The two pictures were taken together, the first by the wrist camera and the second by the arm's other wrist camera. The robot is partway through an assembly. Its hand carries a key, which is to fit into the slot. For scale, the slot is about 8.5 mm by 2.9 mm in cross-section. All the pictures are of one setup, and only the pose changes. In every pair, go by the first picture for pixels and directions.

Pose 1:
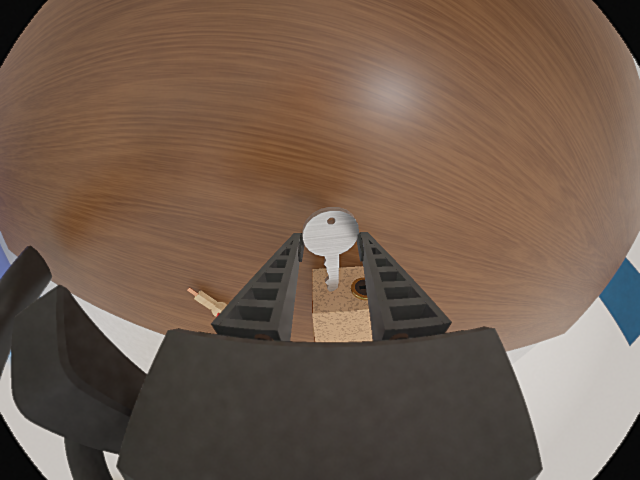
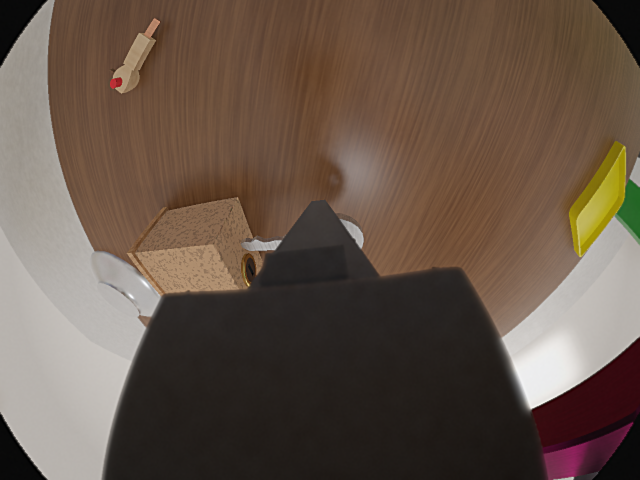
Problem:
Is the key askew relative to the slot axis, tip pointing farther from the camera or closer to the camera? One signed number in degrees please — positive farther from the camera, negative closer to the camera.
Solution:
4
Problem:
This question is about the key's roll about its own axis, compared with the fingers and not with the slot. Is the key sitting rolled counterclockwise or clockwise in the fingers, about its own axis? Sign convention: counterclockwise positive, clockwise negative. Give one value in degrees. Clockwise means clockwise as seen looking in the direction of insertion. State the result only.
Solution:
9
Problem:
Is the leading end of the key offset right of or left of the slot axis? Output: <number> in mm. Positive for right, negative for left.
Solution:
-21.7
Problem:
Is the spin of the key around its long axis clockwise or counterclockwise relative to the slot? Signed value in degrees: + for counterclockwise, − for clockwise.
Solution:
6

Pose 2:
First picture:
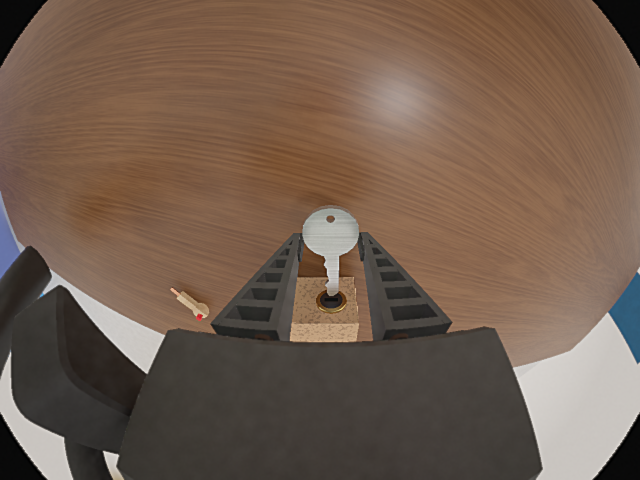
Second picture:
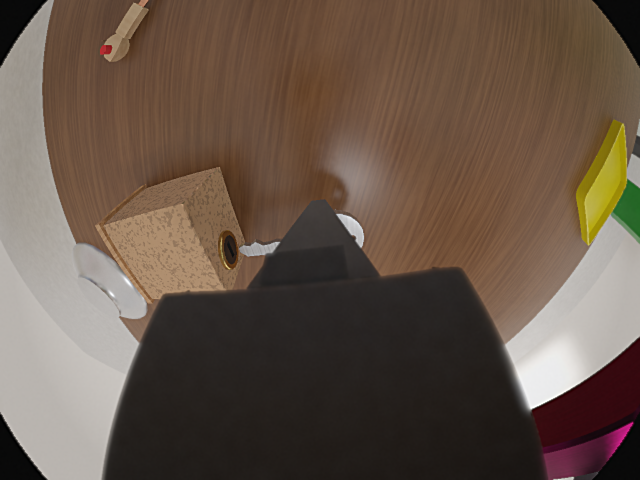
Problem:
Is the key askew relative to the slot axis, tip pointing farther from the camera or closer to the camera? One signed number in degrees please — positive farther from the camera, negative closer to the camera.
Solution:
0
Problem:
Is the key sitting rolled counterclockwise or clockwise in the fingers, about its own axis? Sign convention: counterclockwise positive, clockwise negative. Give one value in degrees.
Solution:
0
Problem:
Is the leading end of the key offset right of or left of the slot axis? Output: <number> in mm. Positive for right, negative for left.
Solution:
0.0
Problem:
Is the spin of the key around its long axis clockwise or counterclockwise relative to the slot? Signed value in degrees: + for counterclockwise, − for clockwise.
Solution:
0

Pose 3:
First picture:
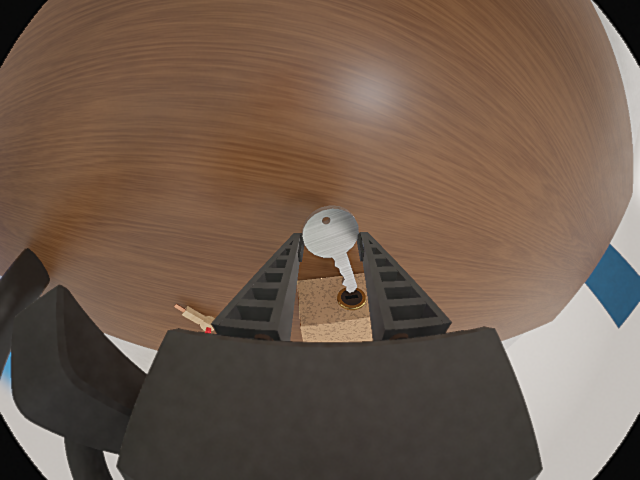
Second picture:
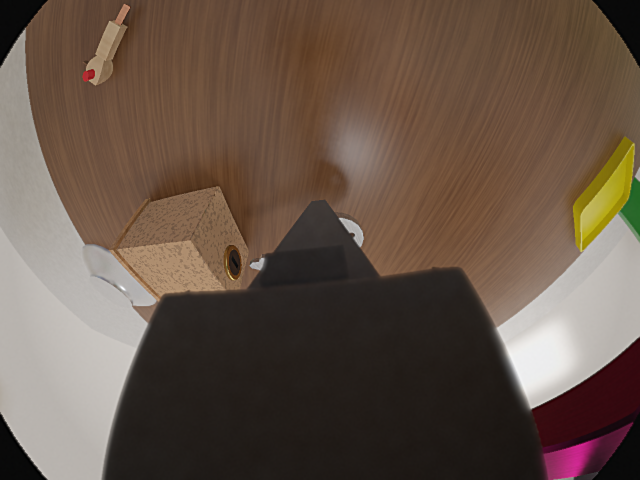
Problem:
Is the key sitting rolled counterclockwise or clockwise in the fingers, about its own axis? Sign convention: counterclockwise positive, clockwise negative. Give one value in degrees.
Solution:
10
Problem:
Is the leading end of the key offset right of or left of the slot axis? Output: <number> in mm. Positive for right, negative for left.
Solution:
-0.7
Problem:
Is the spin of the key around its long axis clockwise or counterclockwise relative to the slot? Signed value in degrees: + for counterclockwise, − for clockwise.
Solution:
1

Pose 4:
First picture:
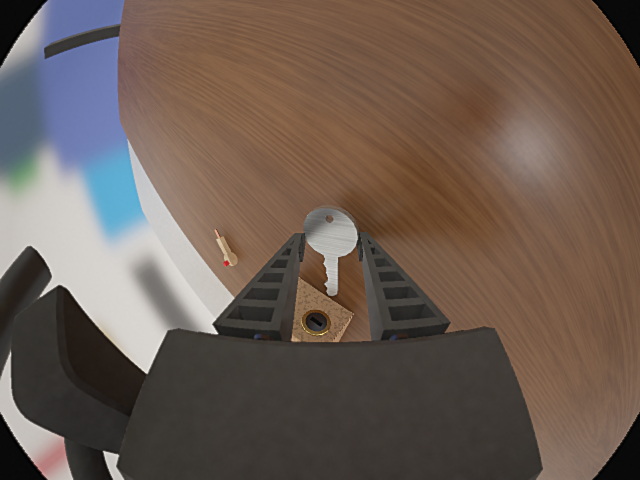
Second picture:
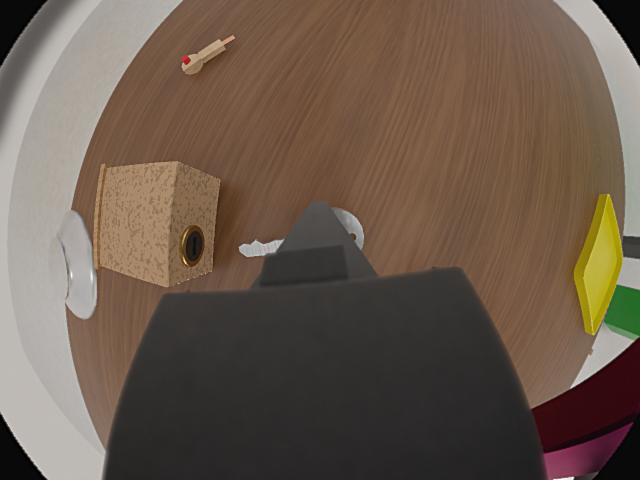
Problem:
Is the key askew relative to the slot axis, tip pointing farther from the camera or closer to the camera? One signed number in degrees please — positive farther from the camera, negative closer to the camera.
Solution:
-5
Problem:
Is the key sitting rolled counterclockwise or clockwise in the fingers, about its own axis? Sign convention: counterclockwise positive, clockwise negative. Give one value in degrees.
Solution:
-17
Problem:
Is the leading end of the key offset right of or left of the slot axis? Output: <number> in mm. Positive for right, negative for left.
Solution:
3.8
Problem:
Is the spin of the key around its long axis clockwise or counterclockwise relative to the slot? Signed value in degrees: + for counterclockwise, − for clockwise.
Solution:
16

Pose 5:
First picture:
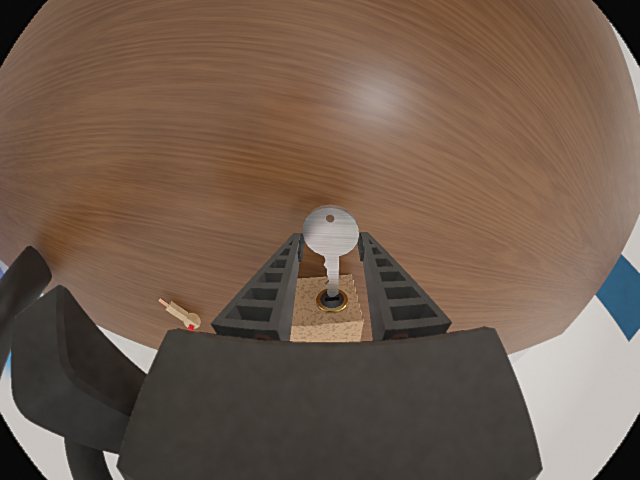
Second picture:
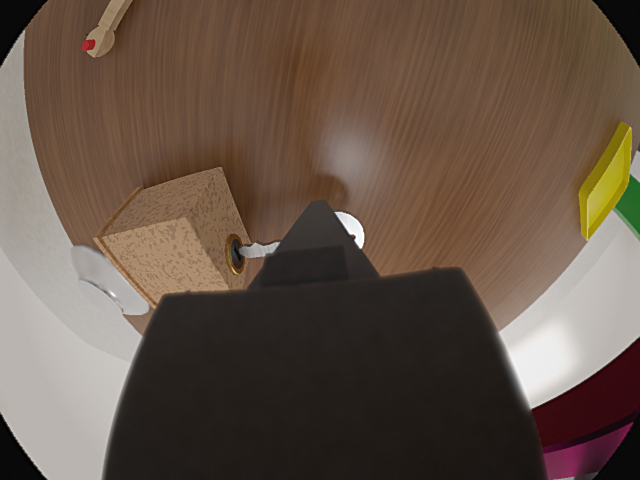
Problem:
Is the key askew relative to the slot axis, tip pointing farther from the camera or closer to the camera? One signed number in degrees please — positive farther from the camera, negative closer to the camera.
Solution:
-1
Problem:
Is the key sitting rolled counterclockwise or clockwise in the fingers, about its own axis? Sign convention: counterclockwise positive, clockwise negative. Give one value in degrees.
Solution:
-6
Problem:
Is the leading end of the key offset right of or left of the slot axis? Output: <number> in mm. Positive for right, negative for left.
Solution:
-0.2
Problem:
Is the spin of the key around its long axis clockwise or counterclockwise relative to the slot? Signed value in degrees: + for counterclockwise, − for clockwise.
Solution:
-12

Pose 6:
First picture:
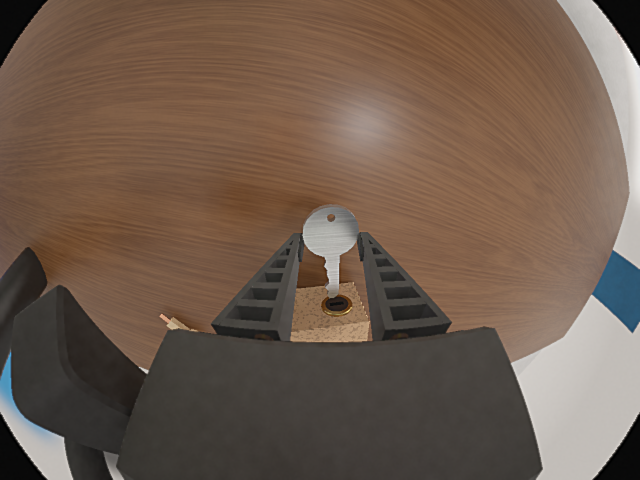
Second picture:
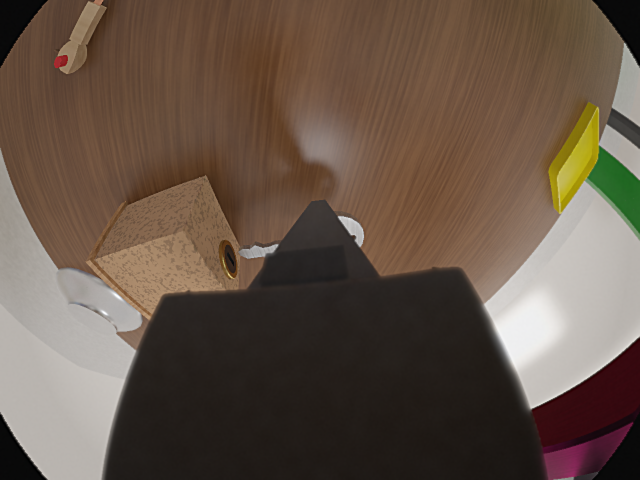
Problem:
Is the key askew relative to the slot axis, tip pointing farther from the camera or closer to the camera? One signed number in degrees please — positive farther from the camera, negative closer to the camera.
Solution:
5
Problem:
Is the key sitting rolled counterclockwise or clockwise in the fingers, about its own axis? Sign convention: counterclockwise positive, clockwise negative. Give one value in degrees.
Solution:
7
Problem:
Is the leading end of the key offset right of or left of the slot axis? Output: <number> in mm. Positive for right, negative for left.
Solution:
-3.1
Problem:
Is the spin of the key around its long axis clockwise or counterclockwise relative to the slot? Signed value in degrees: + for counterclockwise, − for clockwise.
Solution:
-2
